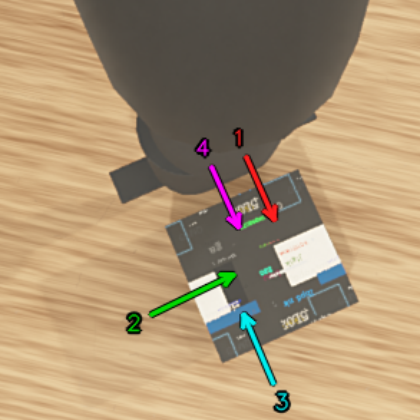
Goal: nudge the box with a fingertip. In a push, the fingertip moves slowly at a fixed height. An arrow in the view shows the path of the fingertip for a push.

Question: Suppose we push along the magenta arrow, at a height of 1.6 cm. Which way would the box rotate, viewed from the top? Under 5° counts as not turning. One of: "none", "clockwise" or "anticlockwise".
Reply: none
